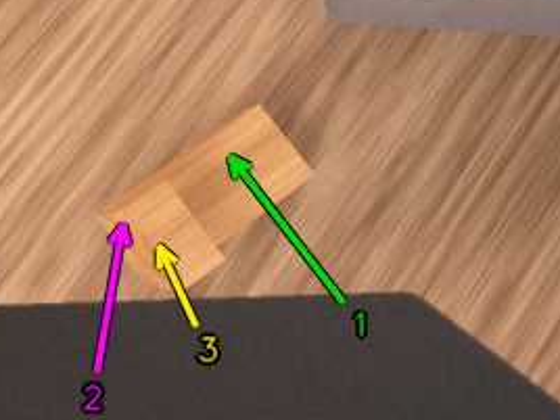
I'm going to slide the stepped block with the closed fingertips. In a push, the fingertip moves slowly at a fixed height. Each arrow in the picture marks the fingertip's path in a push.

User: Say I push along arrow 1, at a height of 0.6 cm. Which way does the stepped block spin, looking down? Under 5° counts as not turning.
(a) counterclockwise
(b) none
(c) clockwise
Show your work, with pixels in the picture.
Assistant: The push goes from [342, 300] to [231, 158].
In the picture, it goes mostly up.
The center of mass is at [193, 205]. Projected to the push's height, it's at [186, 206].
The push's line passes right of the center of mass.
Pushing up, right of the center of mass, turns it counterclockwise.
Answer: a
